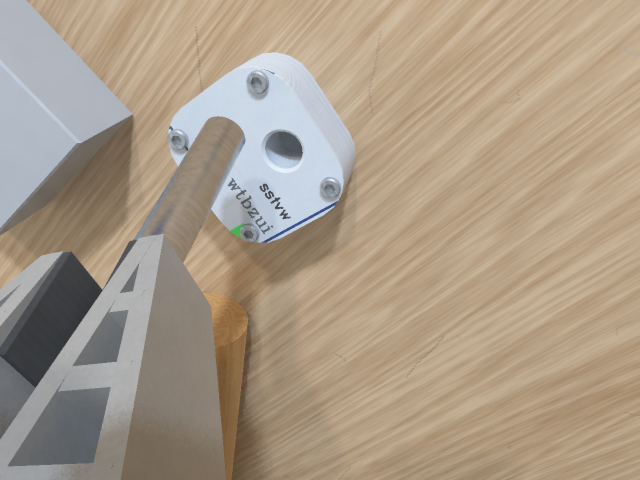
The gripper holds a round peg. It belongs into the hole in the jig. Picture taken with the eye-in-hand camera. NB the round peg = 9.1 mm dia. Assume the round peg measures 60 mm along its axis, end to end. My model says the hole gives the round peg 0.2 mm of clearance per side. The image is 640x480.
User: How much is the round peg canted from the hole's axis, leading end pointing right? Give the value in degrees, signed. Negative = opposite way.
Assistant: 1

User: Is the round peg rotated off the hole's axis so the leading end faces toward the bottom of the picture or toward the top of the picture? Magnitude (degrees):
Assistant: 19° up

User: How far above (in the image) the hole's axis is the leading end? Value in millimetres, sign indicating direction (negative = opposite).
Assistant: 9.9
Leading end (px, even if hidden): (226, 131)
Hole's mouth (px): (282, 151)
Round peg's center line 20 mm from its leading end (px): (189, 196)
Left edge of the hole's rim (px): (264, 149)
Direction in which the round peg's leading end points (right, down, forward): [0.23, -0.73, 0.64]
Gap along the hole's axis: 16.9 mm
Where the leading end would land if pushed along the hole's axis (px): (252, 108)
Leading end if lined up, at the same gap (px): (260, 178)
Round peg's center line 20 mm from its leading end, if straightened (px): (184, 166)
